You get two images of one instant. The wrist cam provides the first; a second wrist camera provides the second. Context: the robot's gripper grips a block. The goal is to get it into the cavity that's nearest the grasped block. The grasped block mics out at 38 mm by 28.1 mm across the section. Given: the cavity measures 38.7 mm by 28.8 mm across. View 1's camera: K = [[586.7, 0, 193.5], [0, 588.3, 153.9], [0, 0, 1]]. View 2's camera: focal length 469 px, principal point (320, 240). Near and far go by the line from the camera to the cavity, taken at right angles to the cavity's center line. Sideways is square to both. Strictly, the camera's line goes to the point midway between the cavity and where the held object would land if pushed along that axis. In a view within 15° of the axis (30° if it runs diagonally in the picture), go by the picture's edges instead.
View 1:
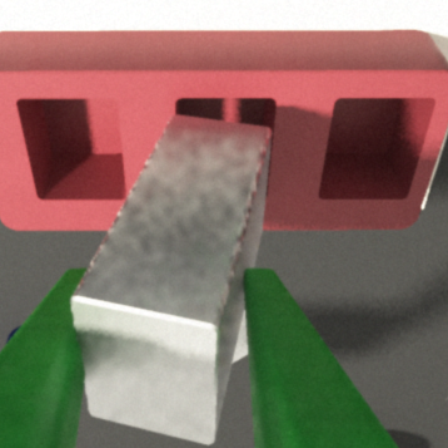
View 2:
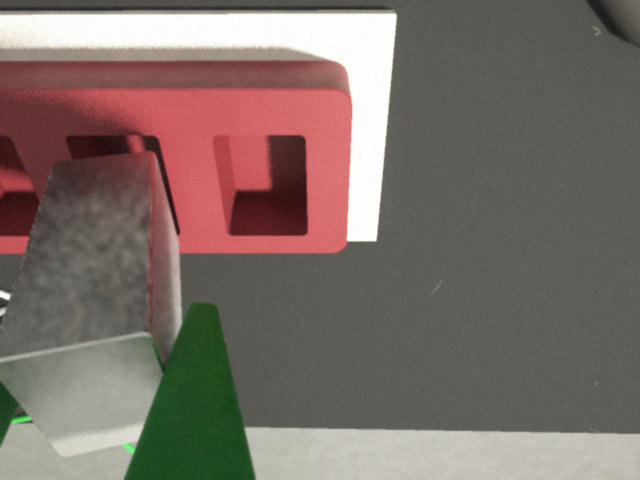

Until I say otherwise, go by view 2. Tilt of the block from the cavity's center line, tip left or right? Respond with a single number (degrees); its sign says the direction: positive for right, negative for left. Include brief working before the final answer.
Tip at (121, 208)
50 mm back along its center line: (108, 335)
If it were straight, that would be at (48, 331)
The difference has a component of 53.0 px right
At about 4.61 px/mm, that's 53.0 / 4.61 = 11.5 mm
Its rear end leans asin(11.5 / 50) = 13° that way, so its tip points left
Final answer: -13

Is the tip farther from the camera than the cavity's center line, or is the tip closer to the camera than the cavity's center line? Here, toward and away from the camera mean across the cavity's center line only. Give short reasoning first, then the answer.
View 2: tip at (121, 208), cavity at (127, 189)
View 1: tip at (218, 176), cavity at (224, 152)
Let g be the gap along the axis, d the offset away from view 2's camera, and s the offset to the right in view 2
s ≈ 1.6 mm
In view 2 it looks 5.8 mm out along the axis: 0.62 g + 0.79 d - 0.01 s = 5.8
In view 1 it looks 6.8 mm out along the axis: 0.62 g - 0.58 d - 0.53 s = 6.8
Solving: g = 11.1 mm, d = -1.3 mm
Final answer: Closer
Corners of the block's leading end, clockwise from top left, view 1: (172, 114), (270, 128), (260, 232), (174, 217)
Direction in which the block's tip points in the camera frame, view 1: [0.24, -0.55, 0.80]
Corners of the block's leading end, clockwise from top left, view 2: (53, 162), (153, 151), (177, 245), (94, 258)
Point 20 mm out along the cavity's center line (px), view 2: (105, 225)
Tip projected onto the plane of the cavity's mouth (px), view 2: (133, 189)
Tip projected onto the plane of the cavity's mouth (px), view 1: (217, 152)
